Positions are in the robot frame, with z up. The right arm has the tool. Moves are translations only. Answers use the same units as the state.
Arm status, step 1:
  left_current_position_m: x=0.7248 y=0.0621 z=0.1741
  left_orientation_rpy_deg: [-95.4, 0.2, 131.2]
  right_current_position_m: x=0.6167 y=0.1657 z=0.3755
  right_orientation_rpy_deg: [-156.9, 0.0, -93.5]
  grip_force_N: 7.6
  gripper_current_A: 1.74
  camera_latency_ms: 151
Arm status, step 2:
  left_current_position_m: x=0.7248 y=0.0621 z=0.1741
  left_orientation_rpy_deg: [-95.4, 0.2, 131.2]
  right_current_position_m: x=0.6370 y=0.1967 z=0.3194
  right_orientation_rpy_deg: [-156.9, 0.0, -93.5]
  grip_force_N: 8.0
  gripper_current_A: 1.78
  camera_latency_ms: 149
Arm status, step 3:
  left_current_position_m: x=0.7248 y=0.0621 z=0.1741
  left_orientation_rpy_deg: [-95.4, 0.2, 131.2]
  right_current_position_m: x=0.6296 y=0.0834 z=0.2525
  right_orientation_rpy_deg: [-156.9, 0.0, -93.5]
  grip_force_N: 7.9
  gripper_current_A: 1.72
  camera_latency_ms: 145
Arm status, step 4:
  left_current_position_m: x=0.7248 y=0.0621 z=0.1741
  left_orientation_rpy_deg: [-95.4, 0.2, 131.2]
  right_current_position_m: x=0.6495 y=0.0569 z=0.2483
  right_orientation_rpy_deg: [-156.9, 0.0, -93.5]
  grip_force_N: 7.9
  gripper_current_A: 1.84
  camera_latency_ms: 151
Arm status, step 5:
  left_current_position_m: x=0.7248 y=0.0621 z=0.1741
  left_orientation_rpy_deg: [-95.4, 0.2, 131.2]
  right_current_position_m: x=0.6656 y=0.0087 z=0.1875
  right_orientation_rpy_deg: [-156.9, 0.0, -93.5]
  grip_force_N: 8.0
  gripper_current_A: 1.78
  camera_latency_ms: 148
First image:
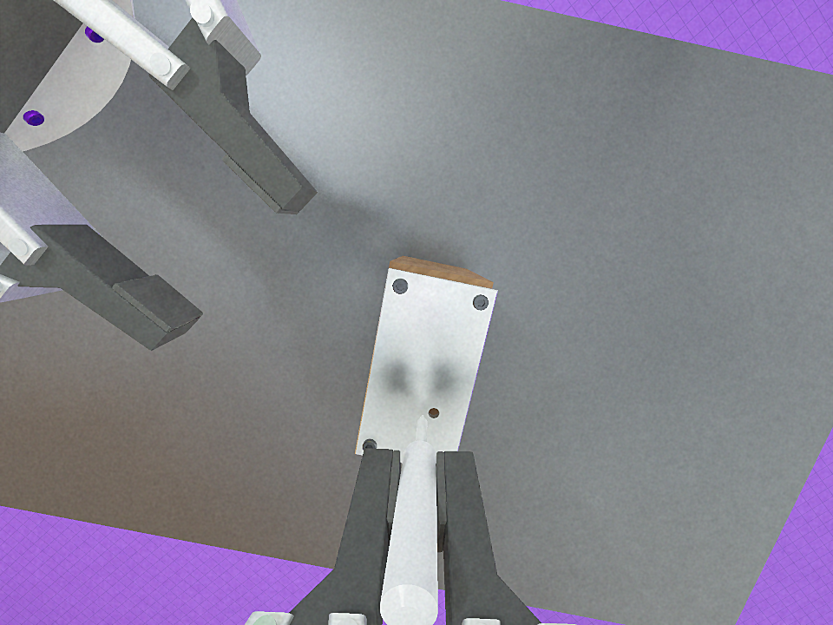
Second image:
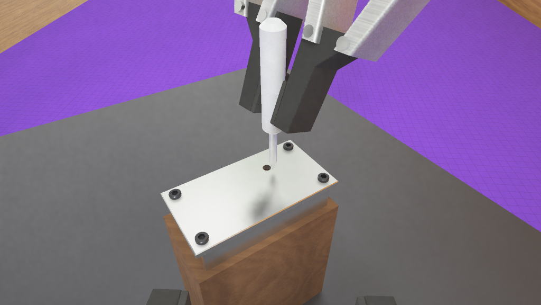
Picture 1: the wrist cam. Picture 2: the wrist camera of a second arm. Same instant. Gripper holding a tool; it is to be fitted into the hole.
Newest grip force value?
8.0 N
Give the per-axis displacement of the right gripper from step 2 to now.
x=0.0286 y=-0.1880 z=-0.1319
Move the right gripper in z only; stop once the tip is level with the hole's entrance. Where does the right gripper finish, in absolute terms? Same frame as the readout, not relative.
x=0.6656 y=0.0087 z=0.1858
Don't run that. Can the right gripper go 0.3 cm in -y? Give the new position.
x=0.6656 y=0.0057 z=0.1875
